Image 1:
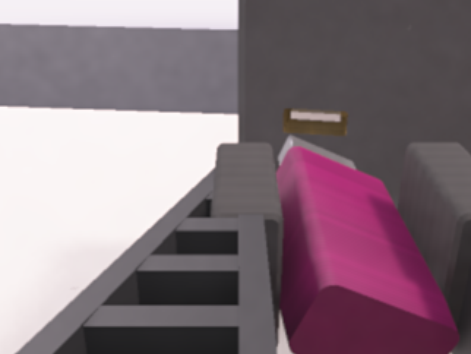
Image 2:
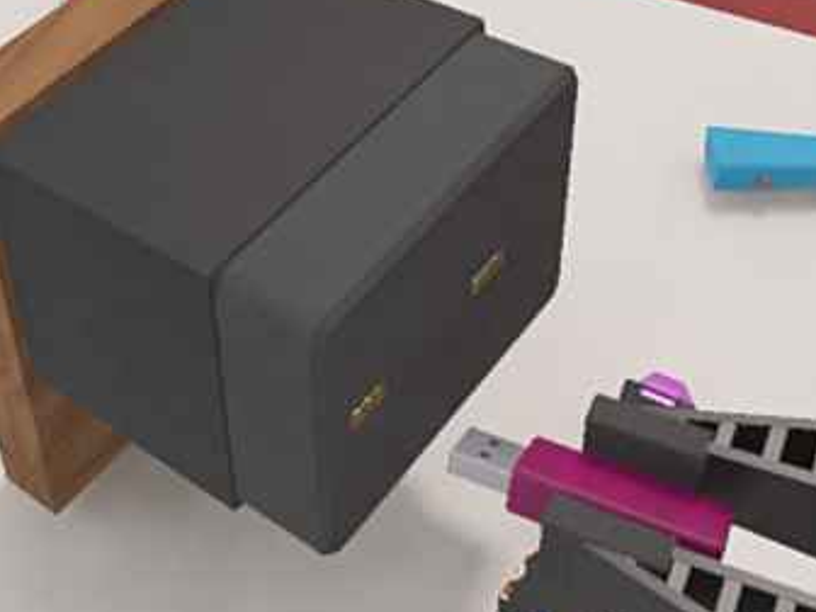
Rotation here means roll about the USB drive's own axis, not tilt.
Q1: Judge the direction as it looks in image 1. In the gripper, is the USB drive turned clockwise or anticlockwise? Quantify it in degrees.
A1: 23.6° clockwise
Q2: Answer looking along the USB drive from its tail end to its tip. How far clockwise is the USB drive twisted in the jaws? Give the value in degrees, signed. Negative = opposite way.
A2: 23.6
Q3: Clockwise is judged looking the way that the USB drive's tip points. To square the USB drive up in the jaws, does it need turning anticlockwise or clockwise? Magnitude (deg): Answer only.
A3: 23.6° anticlockwise
